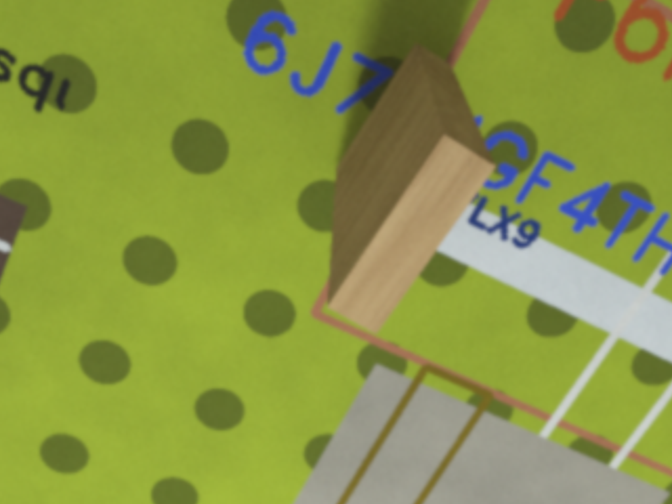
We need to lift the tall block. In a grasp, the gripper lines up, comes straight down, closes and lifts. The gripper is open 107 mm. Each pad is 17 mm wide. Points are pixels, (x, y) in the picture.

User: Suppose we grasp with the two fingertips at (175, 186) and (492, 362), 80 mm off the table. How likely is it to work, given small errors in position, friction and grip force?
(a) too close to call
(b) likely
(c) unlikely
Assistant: b
